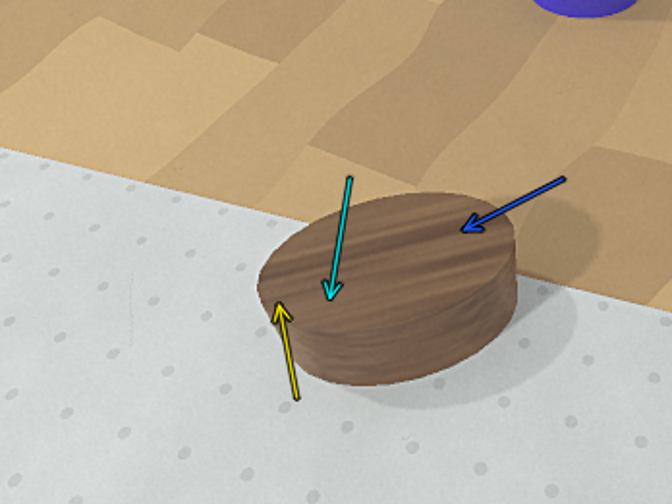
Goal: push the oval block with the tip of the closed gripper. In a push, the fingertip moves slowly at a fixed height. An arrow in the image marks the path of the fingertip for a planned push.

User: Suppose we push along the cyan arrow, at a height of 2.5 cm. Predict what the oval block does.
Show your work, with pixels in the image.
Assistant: The push goes from [350, 178] to [329, 298].
In the image, it goes mostly down.
The center of mass is at [397, 287]. Projected to the push's height, it's at [393, 270].
The push's line passes left of the center of mass.
Pushing down, left of the center of mass, turns it counterclockwise.
Answer: It slides, and turns counterclockwise by about 45° (seen from above).
